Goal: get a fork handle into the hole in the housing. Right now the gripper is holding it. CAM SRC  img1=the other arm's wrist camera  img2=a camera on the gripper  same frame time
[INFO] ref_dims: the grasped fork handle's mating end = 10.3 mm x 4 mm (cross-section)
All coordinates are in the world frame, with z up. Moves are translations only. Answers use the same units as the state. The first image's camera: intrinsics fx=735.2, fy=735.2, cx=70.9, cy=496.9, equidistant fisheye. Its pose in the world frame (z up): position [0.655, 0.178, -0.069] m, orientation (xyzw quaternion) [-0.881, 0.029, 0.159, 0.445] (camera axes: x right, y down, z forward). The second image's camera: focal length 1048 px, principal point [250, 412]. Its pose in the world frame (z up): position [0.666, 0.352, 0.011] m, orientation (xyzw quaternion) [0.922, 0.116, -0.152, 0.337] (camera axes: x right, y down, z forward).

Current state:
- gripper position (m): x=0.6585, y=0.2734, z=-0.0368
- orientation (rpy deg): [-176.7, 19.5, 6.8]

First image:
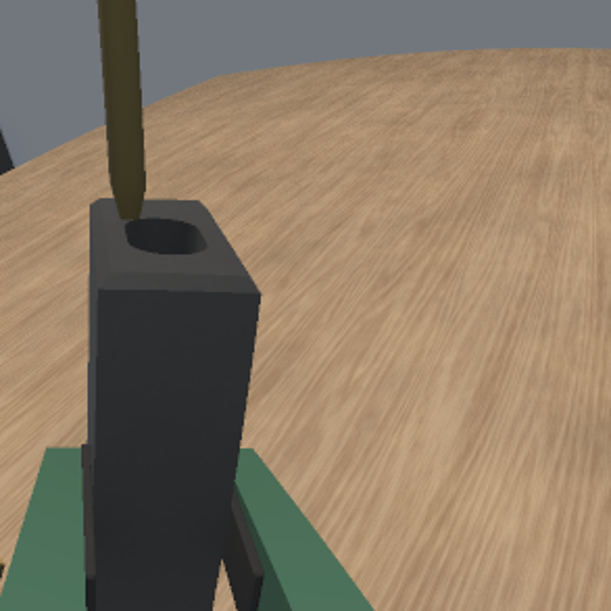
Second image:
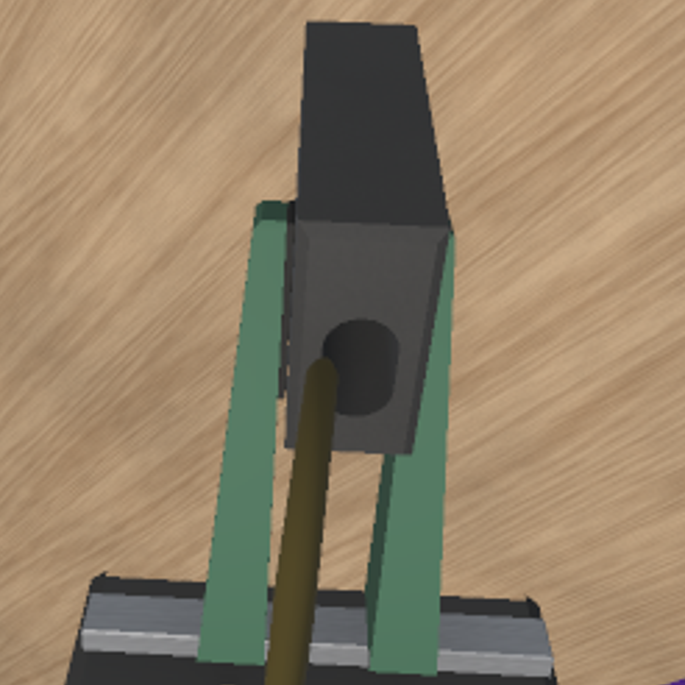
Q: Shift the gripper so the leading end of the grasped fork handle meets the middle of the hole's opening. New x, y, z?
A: x=0.6621, y=0.2734, z=-0.0405
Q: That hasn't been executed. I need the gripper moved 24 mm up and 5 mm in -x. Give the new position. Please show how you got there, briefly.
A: Now at x=0.6585, y=0.2734, z=-0.0368
Move by x=-0.0050, y=0.0000, z=0.0240
x: 0.6585 - 0.0050 = 0.6535
y: 0.2734 + 0.0000 = 0.2734
z: -0.0368 + 0.0240 = -0.0128
Answer: x=0.6535, y=0.2734, z=-0.0128
